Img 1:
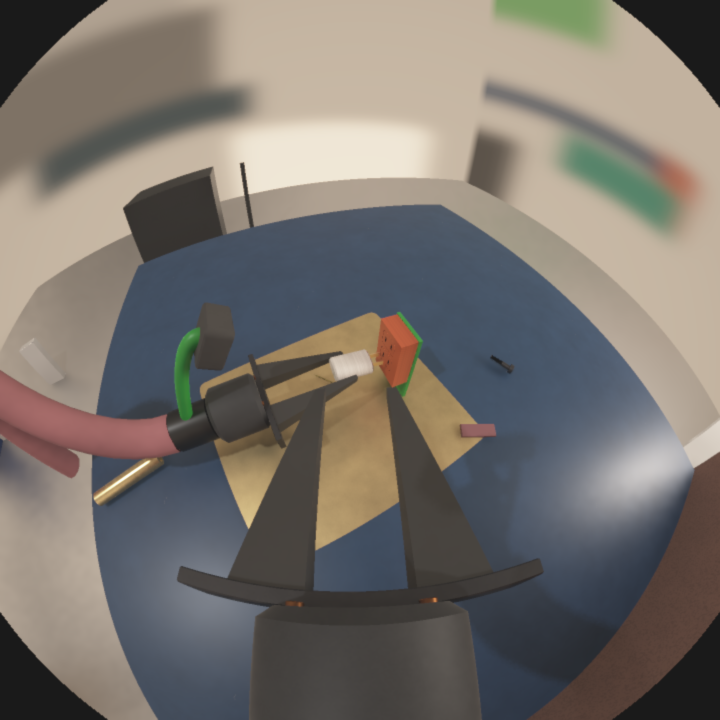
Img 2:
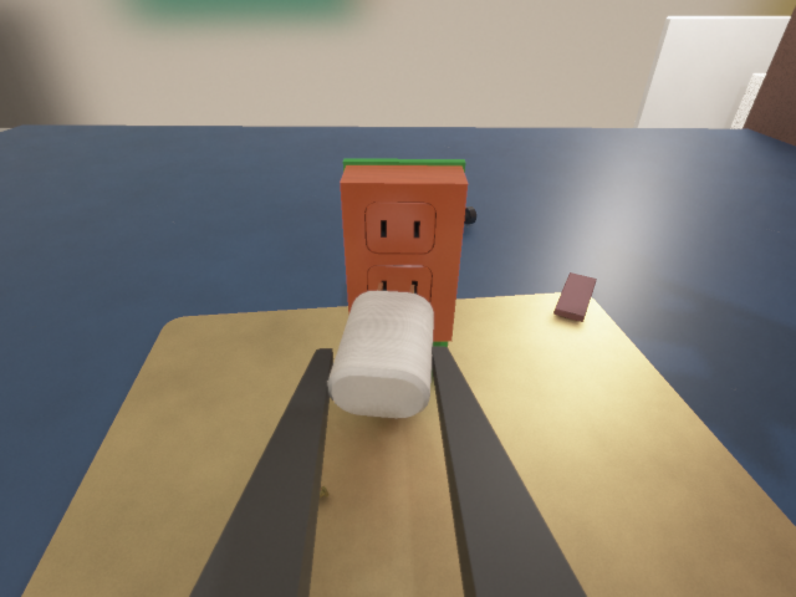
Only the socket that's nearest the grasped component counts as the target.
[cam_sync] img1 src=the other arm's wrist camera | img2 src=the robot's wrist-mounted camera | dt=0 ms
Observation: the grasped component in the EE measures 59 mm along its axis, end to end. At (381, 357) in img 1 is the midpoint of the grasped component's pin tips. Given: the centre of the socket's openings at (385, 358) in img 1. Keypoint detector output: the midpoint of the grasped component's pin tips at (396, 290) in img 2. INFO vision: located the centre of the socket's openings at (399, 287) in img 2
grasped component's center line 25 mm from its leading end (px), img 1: (361, 362)
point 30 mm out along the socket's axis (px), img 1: (362, 366)
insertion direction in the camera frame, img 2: [0.03, -0.56, 0.82]
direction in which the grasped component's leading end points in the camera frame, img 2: [0.11, -0.56, 0.82]
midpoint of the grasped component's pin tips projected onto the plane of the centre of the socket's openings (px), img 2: (396, 282)
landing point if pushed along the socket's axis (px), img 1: (385, 356)

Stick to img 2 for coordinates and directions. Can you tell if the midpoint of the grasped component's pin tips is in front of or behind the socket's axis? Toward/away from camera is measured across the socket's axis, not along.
in front

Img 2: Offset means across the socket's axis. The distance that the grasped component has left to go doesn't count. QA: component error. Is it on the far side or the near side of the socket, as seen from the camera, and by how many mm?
Near side, 3 mm

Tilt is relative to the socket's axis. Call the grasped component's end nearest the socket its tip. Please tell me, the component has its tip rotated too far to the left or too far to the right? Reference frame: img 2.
Too far to the right.

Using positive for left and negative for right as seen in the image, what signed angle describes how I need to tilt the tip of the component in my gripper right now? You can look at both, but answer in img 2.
4.5°

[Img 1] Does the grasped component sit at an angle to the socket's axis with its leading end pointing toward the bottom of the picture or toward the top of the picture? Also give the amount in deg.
down, 3.9 degrees

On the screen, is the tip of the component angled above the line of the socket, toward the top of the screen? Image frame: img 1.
No
